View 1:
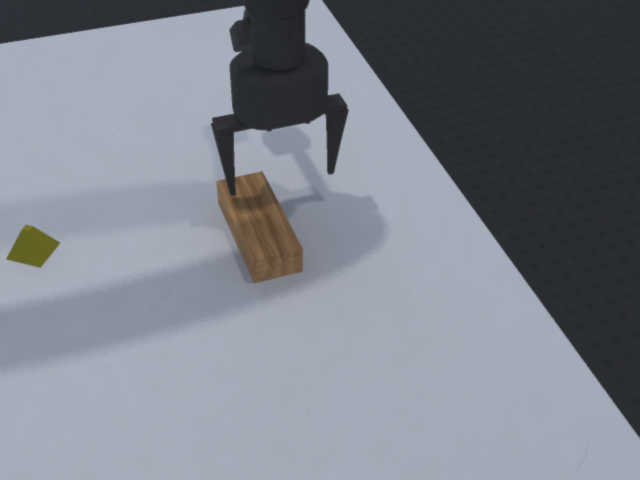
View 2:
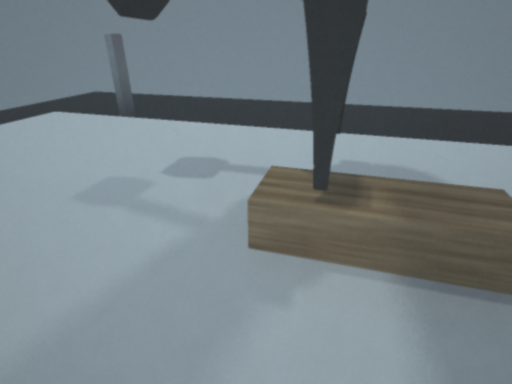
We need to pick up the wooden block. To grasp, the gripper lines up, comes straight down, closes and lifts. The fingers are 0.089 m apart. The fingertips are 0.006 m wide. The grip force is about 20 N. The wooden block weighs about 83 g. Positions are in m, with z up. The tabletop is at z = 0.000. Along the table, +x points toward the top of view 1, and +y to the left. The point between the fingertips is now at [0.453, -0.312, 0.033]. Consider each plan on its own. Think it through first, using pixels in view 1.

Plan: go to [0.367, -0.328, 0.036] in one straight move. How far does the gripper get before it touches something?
Path of the gripper's tip: [282, 183] to [298, 243]
Height above the table: 0.033 m to 0.036 m
Nothing is in the way.
Answer: All the way

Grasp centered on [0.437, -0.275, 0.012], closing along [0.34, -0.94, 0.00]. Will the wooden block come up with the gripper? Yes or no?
Open fingertips: [194, 222] and [288, 201]
Their height above the table: 0.012 m
Way in: clear.
The fingers overlap it by 0.014 m from their tips.
Width at the pads: 0.045 m
Once gripped, the pads press on it head-on.
Weight: about 83 g
Center of mass: [258, 224], 0.023 m horizontally from the middle of where it's gripped
The pads can hold that.
Answer: Yes

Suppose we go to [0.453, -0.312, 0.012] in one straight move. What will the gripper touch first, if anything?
Path of the gripper's tip: [282, 183] to [282, 201]
Height above the table: 0.033 m to 0.012 m
After 0.007 m, a finger hits the wooden block at [236, 200].
Answer: The wooden block

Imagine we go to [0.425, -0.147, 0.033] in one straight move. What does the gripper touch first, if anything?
Path of the gripper's tip: [282, 183] to [95, 202]
Height above the table: 0.033 m to 0.033 m
Nothing is in the way.
Answer: Nothing

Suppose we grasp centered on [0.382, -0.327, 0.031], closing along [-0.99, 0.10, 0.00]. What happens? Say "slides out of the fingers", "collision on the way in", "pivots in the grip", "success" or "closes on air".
Open fingertips: [290, 272] and [302, 204]
Their height above the table: 0.031 m
Way in: clear.
Between the pads: nothing. They close 0.004 m short of it.
Answer: closes on air
